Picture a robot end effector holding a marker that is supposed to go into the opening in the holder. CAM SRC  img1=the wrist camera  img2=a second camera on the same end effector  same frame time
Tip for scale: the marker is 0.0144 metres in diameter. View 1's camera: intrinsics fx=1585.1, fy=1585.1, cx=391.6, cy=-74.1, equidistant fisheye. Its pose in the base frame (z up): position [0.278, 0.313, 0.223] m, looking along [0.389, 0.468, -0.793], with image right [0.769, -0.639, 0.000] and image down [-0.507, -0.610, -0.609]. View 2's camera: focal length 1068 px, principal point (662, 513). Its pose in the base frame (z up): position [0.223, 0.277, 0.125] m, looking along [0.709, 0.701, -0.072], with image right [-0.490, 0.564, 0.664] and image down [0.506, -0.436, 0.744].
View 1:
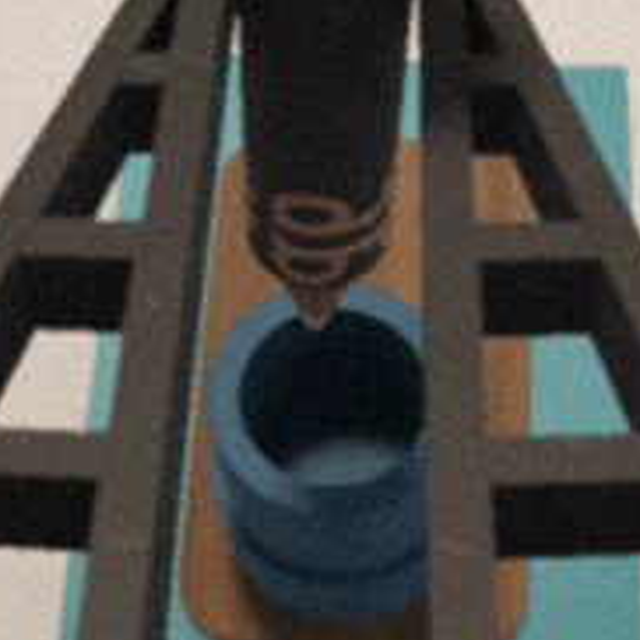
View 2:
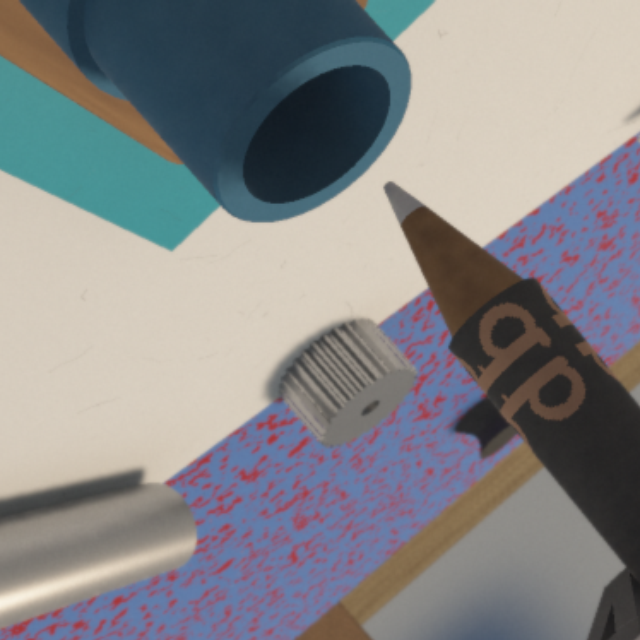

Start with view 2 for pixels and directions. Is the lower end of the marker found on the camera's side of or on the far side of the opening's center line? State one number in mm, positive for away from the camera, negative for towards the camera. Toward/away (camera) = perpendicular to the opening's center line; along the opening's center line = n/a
5.3
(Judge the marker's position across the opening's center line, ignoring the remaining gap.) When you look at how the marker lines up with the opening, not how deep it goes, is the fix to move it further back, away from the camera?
No
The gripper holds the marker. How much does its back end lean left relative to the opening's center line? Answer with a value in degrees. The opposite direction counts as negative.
3
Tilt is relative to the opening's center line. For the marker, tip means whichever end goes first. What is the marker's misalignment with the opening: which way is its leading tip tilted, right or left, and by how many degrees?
Right, 3 degrees
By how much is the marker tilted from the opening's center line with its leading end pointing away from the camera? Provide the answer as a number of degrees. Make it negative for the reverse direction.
-4
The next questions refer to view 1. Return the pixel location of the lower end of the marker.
(314, 324)
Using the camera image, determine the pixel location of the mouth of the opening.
(333, 395)
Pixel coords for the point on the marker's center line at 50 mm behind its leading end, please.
(323, 52)
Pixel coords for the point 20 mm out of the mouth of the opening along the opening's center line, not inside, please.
(327, 326)
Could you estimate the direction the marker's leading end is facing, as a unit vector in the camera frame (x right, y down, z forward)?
[-0.05, 0.66, 0.75]
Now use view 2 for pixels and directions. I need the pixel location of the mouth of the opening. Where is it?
(319, 137)
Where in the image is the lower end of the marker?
(387, 184)
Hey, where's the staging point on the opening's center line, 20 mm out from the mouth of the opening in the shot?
(424, 255)
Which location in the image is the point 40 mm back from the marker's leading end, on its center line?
(585, 428)
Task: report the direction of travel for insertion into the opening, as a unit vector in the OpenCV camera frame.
[-0.66, -0.74, 0.07]
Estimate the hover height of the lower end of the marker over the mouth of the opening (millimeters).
7.7 mm
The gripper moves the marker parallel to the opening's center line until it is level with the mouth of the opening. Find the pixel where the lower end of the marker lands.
(348, 141)
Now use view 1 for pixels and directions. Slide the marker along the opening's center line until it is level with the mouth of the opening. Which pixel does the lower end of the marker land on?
(317, 350)
